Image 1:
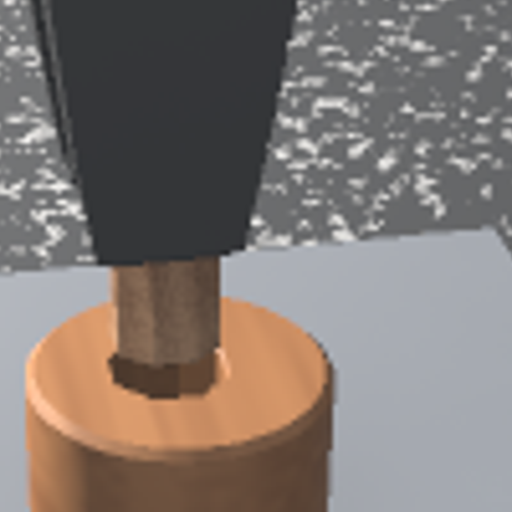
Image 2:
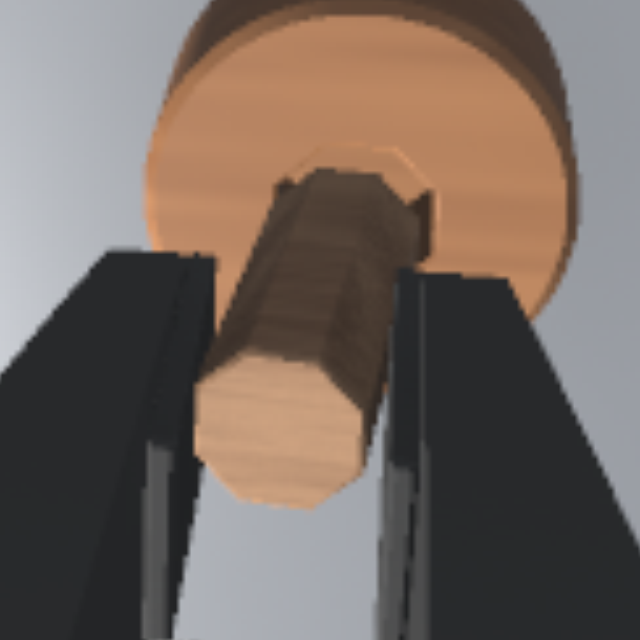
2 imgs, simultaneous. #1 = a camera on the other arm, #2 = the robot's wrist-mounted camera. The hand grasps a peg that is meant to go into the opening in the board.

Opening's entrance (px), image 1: (168, 366)
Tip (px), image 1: (165, 343)
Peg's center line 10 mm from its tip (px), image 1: (164, 272)
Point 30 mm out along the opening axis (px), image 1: (169, 156)
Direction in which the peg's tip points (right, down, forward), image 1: [0.07, 0.90, 0.44]
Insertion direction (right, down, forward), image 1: [0.05, 0.85, 0.53]
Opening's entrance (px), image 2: (355, 221)
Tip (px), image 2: (344, 236)
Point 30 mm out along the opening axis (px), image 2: (342, 380)
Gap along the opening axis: 3 mm
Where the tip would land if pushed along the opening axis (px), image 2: (345, 222)
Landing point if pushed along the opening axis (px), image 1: (165, 363)

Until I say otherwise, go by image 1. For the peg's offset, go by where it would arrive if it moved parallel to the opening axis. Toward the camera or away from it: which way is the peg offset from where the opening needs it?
Away

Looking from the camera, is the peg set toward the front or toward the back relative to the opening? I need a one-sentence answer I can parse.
It is set toward the back.

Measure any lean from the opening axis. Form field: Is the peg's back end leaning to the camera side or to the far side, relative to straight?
The back end leans 5.8° to the far side.

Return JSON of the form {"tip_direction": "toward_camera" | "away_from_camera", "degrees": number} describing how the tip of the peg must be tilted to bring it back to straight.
{"tip_direction": "away_from_camera", "degrees": 5.8}
